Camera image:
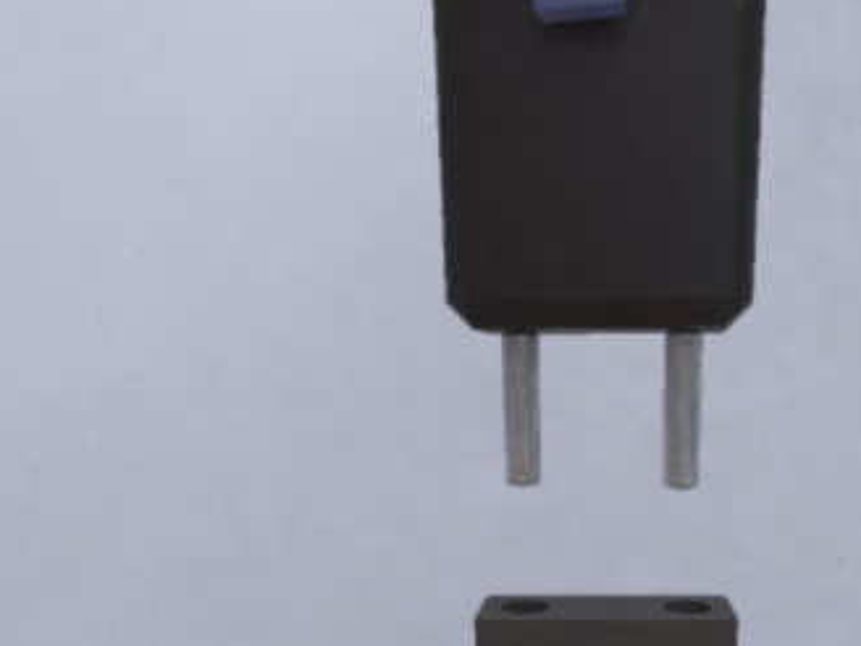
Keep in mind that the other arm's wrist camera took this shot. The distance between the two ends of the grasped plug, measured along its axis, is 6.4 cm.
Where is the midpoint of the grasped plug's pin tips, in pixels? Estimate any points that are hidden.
(600, 486)
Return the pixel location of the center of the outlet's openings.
(606, 607)
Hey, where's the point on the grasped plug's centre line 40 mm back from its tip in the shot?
(600, 116)
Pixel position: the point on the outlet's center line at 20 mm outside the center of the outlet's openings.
(606, 433)
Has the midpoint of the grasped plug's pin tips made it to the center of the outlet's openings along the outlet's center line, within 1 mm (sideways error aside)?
No
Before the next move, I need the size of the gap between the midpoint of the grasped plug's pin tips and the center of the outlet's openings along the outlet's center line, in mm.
13.4 mm
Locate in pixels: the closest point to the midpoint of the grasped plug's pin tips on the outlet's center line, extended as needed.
(606, 493)
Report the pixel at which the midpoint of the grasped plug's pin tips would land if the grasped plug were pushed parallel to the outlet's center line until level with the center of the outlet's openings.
(601, 593)
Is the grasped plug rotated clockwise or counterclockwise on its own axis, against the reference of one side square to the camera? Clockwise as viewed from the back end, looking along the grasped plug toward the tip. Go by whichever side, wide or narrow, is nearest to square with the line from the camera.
Clockwise
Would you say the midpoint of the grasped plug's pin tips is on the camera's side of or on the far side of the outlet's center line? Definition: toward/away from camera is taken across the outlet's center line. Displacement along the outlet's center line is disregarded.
Far side
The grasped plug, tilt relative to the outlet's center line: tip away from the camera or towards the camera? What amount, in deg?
0 degrees
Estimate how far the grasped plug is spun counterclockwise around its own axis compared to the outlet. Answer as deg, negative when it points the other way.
-8
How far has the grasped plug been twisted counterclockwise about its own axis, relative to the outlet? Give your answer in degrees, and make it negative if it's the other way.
-8
